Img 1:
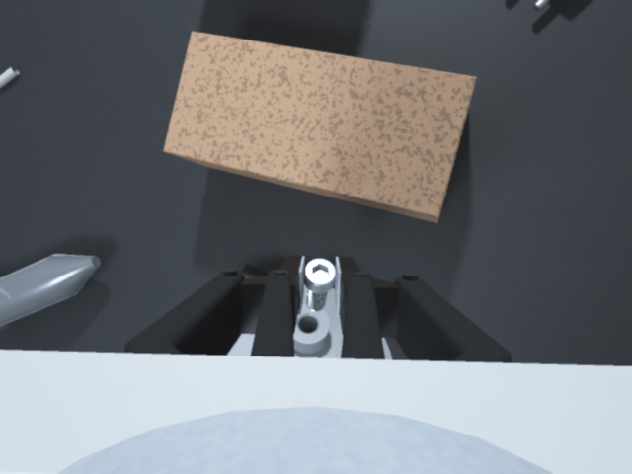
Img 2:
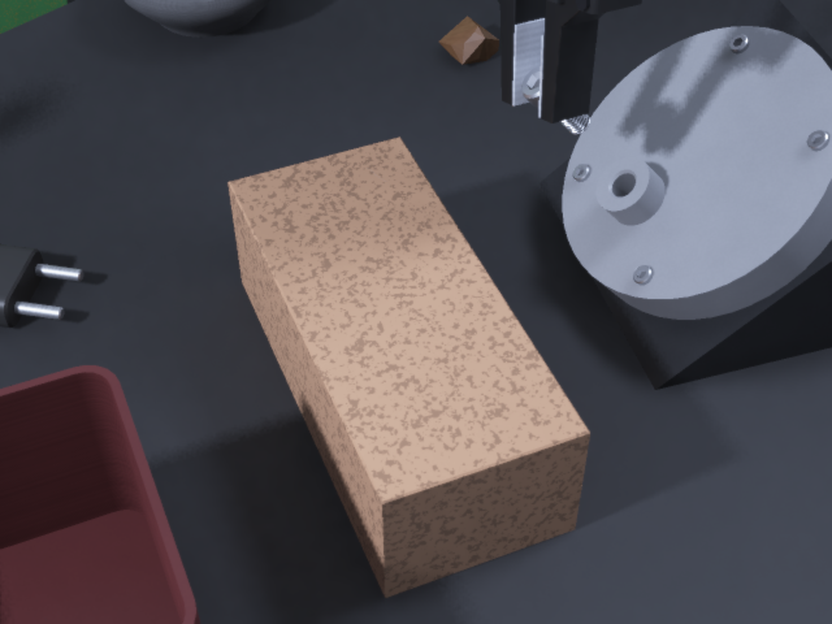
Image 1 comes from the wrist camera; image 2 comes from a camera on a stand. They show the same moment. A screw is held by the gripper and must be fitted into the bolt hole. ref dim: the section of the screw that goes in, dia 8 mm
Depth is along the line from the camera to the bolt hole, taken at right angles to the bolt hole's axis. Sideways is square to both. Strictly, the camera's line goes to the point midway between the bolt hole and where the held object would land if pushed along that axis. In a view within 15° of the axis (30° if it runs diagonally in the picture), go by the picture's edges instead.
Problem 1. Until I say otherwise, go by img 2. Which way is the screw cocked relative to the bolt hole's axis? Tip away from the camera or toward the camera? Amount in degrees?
Toward, 3°
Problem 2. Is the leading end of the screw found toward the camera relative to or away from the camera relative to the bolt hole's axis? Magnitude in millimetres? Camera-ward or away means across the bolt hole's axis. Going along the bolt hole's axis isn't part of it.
Away, 4 mm
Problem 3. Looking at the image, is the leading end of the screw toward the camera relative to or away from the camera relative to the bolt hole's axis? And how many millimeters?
Away, 4 mm
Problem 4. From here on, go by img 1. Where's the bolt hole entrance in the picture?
[308, 323]
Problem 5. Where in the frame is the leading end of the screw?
[315, 303]
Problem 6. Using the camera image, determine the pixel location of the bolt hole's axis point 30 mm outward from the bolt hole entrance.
[308, 291]
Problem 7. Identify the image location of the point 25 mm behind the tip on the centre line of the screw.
[320, 272]
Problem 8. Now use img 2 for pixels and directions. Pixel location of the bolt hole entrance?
[622, 183]
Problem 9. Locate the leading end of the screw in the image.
[580, 124]
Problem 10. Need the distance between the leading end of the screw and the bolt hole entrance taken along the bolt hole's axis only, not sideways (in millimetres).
29 mm
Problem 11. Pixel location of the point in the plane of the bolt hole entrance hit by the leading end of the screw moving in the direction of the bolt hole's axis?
[625, 167]
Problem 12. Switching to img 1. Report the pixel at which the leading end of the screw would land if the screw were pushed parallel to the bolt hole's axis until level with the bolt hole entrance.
[314, 334]
